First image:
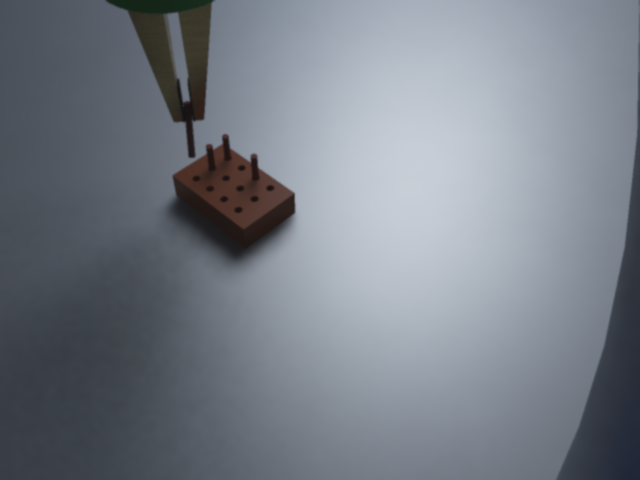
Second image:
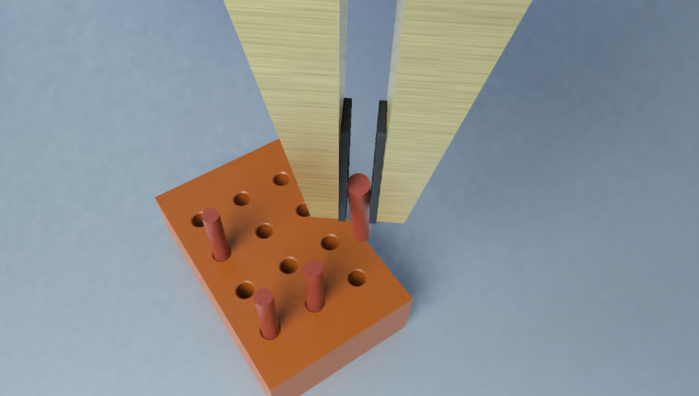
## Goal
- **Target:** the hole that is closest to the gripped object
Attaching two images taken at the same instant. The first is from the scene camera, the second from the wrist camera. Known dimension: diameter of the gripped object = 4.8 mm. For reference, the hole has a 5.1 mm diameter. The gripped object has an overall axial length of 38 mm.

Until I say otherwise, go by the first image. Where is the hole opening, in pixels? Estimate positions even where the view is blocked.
(196, 178)

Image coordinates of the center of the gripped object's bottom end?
(191, 156)

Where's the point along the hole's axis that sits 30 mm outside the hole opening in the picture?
(190, 145)

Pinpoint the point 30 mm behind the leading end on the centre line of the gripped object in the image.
(188, 114)

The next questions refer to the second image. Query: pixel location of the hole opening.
(357, 277)

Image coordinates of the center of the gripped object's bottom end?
(361, 232)

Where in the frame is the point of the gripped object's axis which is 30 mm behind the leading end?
(359, 196)

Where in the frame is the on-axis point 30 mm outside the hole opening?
(361, 220)

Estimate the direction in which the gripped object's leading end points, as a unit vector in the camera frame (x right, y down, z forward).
[0.04, 0.31, 0.95]

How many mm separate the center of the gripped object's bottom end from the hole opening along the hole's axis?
22 mm

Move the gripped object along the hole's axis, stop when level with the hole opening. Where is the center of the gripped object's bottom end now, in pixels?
(358, 272)

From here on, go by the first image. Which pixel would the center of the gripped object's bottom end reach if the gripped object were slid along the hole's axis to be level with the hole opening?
(195, 180)

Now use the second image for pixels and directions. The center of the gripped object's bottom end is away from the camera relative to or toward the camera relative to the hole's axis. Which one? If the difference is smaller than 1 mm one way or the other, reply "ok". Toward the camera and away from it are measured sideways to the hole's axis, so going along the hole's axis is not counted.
Away

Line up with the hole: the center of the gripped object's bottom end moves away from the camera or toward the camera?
Toward

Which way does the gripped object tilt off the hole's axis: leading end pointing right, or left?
Right

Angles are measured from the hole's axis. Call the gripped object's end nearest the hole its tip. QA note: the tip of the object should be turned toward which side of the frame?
Left

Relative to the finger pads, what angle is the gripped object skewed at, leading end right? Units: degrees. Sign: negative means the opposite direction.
3

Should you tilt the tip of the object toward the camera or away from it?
toward

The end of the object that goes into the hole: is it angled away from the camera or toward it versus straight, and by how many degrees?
Away from the camera, 18°

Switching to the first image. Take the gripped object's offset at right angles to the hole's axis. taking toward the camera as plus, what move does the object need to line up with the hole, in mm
-2 mm
